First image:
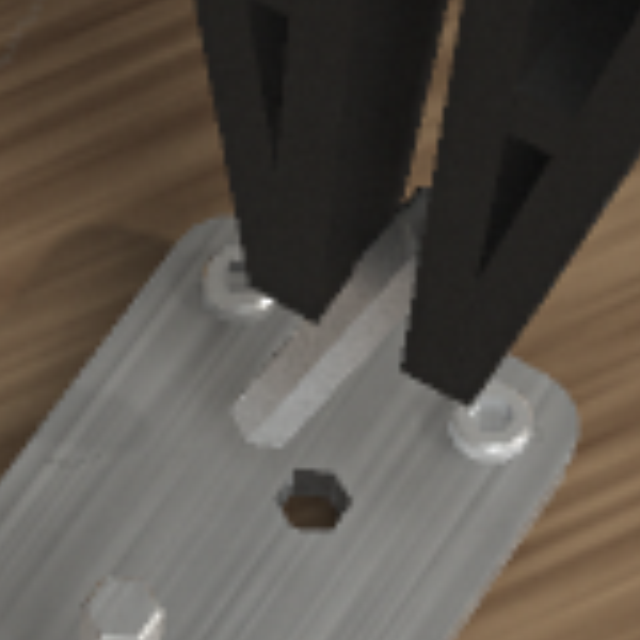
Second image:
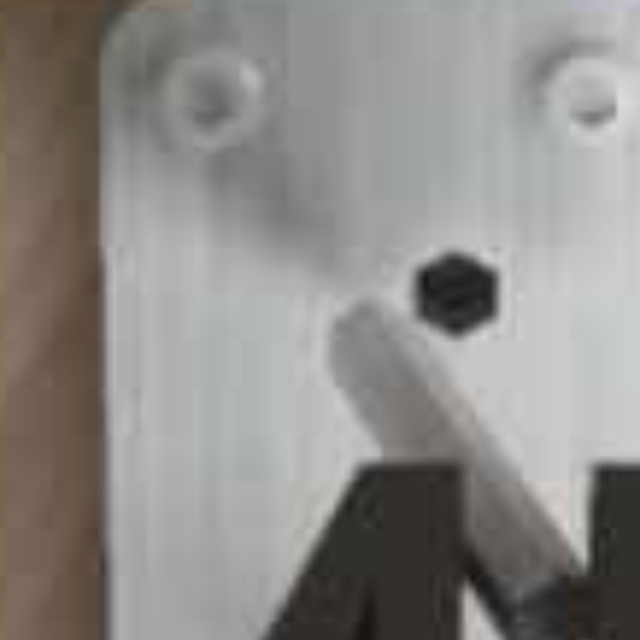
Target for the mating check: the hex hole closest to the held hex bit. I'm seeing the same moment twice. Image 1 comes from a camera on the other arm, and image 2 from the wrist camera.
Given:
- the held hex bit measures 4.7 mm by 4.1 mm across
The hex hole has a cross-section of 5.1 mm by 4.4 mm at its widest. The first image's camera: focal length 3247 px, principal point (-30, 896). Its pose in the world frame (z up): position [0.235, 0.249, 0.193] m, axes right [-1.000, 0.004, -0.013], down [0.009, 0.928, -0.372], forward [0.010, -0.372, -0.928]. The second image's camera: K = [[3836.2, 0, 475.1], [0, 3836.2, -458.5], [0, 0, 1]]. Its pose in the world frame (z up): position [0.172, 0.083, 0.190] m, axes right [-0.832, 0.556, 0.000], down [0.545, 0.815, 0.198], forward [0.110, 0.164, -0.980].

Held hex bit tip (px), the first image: (264, 416)
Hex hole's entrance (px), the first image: (313, 500)
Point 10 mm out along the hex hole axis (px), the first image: (326, 422)
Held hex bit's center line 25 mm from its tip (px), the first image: (402, 262)
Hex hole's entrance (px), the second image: (455, 294)
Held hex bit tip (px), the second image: (365, 339)
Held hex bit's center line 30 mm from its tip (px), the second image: (550, 613)
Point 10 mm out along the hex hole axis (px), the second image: (454, 375)
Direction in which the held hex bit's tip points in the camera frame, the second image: [-0.29, -0.19, 0.94]
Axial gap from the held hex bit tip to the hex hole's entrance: 6.2 mm
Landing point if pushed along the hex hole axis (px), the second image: (369, 290)
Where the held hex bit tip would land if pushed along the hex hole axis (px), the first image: (257, 465)
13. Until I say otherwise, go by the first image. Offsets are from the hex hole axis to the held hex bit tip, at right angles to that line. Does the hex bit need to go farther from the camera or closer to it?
Closer to the camera, by 2.0 mm.
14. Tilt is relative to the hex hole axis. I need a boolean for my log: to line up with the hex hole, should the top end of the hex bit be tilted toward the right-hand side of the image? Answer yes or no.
no
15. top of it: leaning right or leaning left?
right
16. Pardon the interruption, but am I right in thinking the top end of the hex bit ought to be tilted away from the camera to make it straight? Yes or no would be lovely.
Yes
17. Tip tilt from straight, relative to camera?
7° away from the camera.
